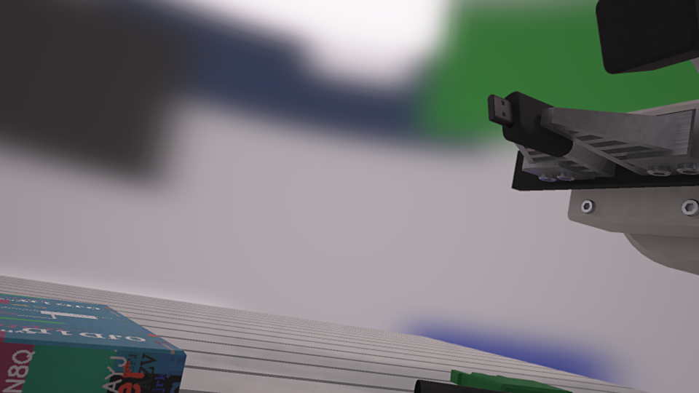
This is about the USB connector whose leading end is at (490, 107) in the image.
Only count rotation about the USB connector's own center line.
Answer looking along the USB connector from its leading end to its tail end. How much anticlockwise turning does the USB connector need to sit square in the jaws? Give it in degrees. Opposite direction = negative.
-19

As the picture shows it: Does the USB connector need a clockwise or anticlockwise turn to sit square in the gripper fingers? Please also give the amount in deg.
19° clockwise
